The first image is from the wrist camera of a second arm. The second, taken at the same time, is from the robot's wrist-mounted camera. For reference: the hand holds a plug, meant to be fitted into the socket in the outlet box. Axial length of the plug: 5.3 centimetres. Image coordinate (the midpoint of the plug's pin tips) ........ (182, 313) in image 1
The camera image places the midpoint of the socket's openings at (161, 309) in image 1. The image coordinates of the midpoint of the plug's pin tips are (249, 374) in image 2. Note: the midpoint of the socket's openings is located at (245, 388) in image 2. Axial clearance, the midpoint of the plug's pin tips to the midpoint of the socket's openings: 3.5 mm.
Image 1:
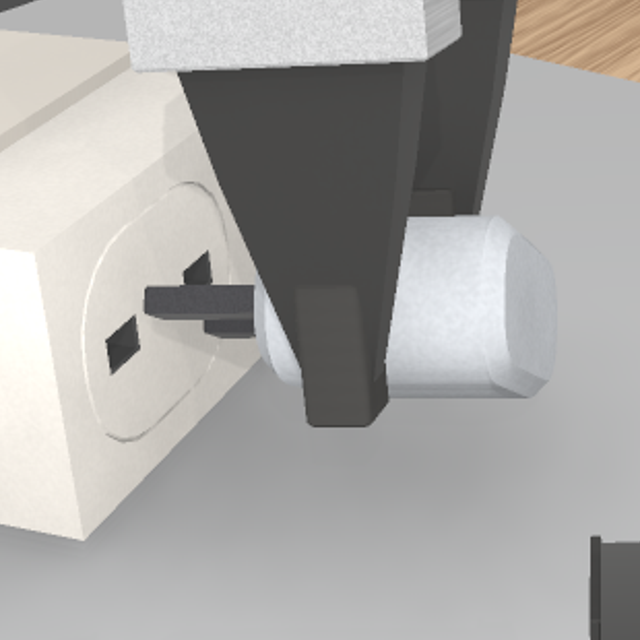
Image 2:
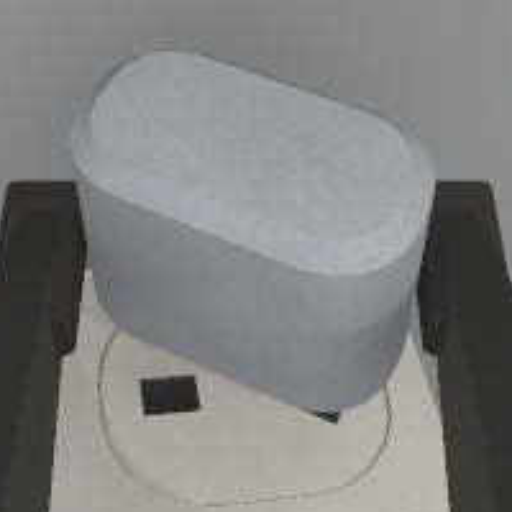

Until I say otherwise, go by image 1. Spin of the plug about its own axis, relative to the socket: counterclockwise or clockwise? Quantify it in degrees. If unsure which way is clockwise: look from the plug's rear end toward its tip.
clockwise, 35°
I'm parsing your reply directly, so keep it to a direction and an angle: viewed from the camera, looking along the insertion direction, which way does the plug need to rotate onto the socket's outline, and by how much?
counterclockwise 35°
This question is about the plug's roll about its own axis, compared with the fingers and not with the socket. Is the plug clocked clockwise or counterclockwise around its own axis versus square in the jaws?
clockwise
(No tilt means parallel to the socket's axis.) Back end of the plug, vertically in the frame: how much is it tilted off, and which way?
8°, up
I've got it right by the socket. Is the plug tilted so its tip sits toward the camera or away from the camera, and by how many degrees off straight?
Tip toward the camera, 5°
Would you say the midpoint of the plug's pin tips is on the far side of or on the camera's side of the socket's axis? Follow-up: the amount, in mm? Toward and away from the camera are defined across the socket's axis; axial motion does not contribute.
camera's side, 0.1 mm
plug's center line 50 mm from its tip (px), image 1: (512, 310)
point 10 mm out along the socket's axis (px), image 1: (221, 318)
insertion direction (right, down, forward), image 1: [-0.94, -0.13, 0.32]
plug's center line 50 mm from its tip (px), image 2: (249, 154)
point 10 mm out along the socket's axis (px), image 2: (255, 347)
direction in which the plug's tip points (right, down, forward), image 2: [0.00, 0.72, 0.70]
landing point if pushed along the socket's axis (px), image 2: (246, 388)
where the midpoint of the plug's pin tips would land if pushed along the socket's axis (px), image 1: (161, 310)
